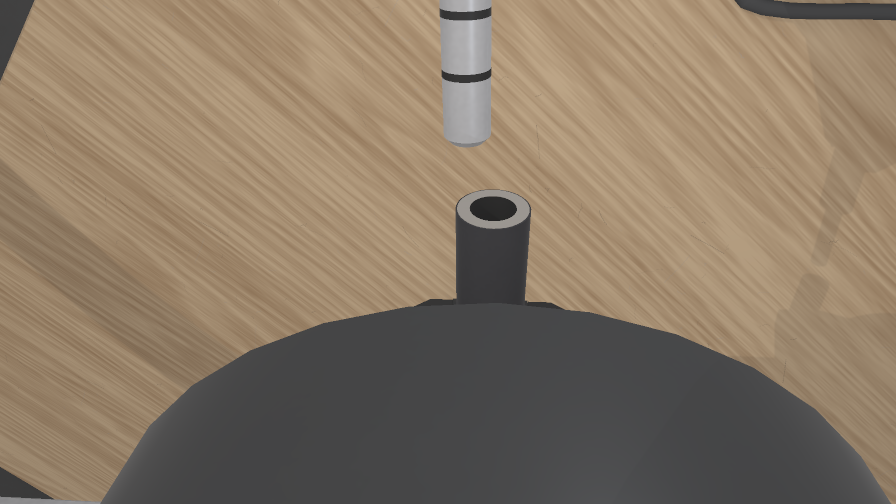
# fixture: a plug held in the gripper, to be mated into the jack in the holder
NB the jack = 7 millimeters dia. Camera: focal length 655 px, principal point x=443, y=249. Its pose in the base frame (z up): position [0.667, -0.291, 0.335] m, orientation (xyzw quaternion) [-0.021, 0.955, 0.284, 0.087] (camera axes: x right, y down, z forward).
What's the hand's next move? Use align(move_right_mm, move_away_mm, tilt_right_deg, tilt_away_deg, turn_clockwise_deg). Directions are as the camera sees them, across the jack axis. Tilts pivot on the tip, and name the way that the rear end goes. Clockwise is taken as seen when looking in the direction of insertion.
align(3.8, 1.8, 1, -4, 0)
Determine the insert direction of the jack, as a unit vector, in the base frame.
[0.00, 1.00, -0.05]
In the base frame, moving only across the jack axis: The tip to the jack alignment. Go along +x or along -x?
-x
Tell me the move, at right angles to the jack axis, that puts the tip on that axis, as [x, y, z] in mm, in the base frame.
[-3.6, -0.1, -2.3]
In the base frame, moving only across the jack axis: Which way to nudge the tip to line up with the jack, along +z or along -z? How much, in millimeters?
-z, 2.3 mm
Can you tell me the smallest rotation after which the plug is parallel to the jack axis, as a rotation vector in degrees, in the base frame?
[-4, 0, -2]
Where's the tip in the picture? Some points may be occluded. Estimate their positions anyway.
x=467, y=141
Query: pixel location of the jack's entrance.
x=493, y=208
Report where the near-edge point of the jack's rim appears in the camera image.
x=493, y=221
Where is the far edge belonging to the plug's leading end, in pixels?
x=467, y=135
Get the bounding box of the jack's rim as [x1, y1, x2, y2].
[469, 196, 516, 221]
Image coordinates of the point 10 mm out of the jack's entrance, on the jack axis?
x=495, y=147
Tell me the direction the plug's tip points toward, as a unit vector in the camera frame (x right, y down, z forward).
[0.03, 0.85, 0.52]
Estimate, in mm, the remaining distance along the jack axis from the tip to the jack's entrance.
11.9 mm
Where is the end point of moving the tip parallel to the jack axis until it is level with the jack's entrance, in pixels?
x=467, y=214
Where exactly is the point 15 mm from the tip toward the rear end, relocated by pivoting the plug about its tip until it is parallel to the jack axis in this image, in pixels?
x=467, y=30
